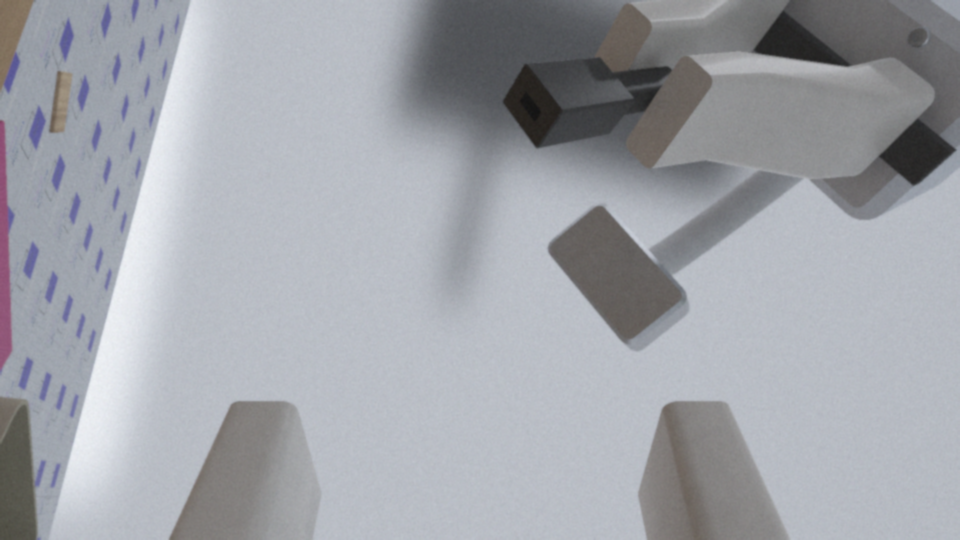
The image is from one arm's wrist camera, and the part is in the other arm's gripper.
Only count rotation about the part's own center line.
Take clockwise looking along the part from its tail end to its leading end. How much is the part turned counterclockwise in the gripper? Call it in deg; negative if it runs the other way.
+6.2
